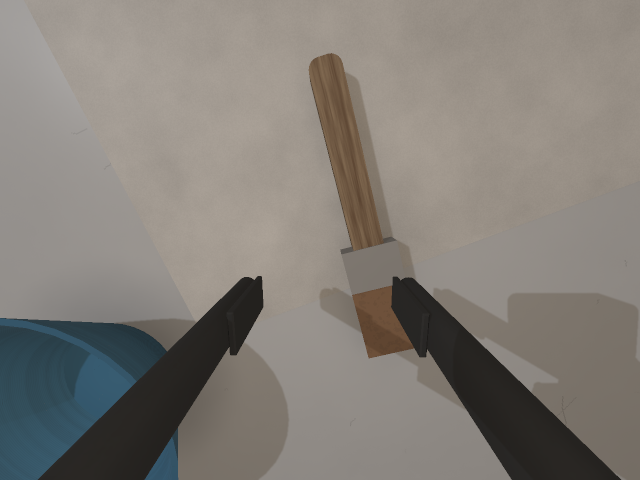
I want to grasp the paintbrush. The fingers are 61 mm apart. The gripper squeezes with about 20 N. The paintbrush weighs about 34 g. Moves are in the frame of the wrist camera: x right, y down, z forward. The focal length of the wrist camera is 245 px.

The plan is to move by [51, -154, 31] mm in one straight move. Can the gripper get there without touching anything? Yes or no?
No

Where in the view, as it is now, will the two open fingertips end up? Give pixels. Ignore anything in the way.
[358, 27] and [460, 24]

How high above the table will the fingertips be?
-18 mm

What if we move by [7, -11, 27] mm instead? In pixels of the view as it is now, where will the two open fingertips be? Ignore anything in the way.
[286, 263] and [390, 263]
